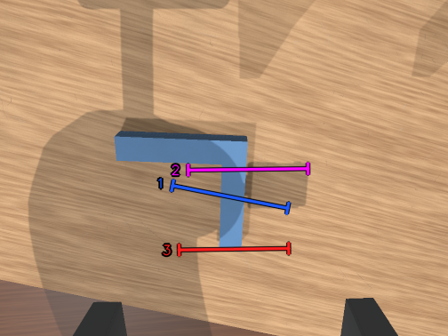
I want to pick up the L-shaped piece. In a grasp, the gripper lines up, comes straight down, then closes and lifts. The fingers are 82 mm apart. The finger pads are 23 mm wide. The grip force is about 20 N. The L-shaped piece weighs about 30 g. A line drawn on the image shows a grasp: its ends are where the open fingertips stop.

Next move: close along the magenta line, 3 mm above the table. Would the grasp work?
No
